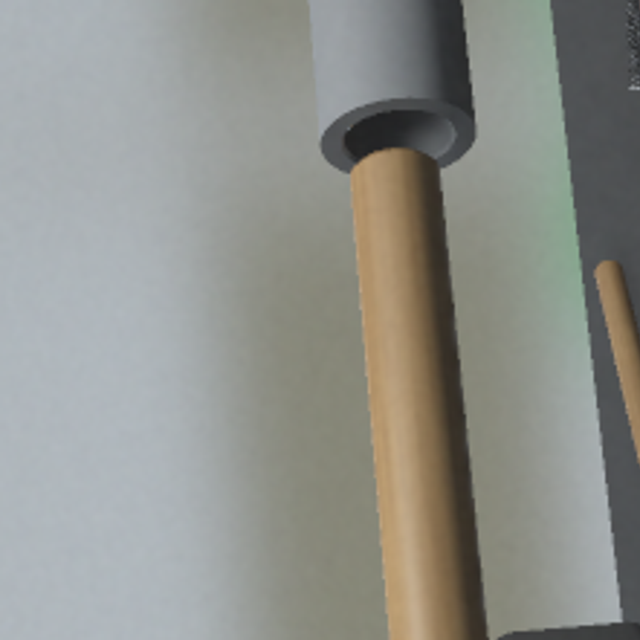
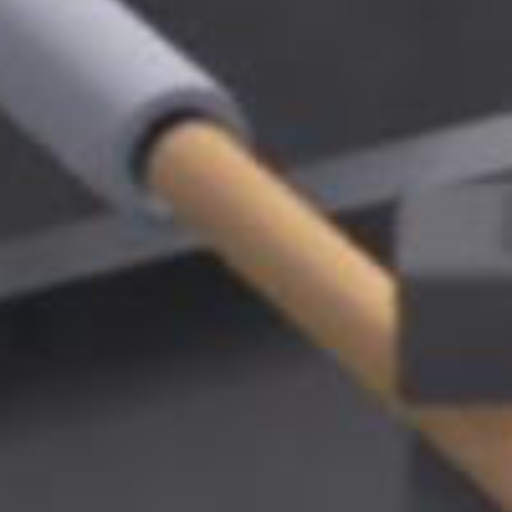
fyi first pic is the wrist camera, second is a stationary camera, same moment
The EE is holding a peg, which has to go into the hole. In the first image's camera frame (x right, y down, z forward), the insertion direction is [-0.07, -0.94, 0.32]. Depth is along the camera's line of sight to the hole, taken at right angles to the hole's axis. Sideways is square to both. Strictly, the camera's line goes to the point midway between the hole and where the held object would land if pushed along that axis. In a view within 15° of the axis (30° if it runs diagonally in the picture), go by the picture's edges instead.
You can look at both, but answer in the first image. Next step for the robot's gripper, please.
It's lined up and straight, so guide it straight in.
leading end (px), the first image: (394, 167)
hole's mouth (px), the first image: (398, 140)
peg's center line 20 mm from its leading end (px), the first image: (420, 445)
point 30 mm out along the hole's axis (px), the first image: (438, 566)
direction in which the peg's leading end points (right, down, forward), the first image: [-0.07, -0.95, 0.32]
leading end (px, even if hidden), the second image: (186, 164)
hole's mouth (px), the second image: (179, 159)
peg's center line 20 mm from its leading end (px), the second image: (322, 283)
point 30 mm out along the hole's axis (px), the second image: (387, 337)
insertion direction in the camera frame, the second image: [-0.56, -0.46, 0.69]
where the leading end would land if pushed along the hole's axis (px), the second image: (174, 154)
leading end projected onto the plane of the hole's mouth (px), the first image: (392, 143)
